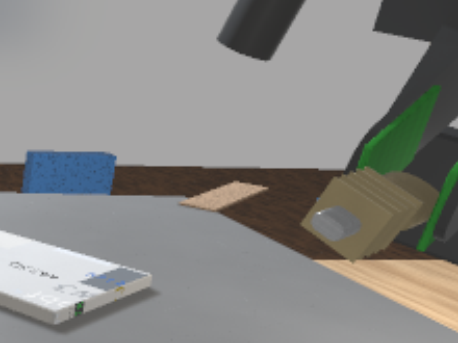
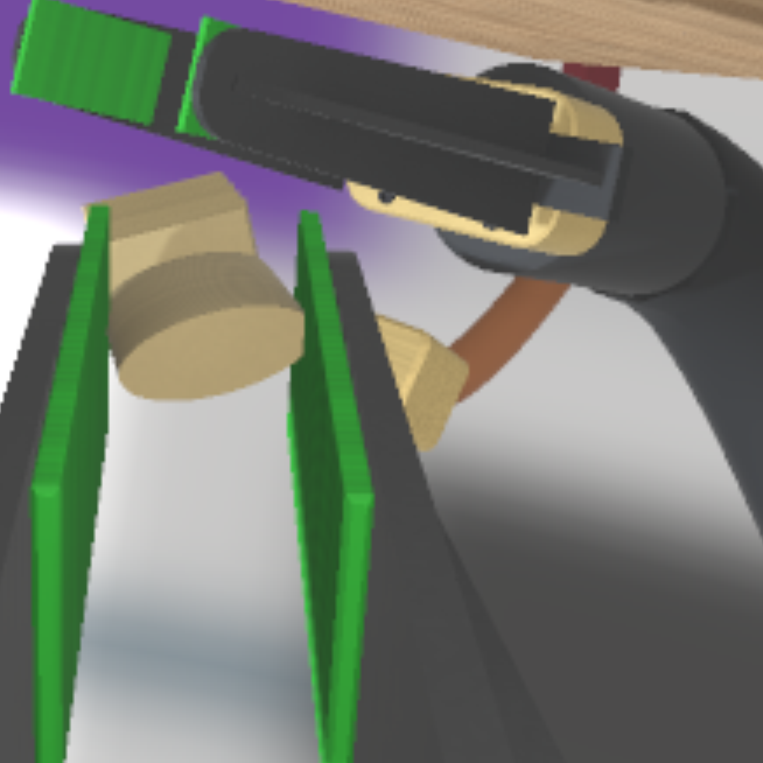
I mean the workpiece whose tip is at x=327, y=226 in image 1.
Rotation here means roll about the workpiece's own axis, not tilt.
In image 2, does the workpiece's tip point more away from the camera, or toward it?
away
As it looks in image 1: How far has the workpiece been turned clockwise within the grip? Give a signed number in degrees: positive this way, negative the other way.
14
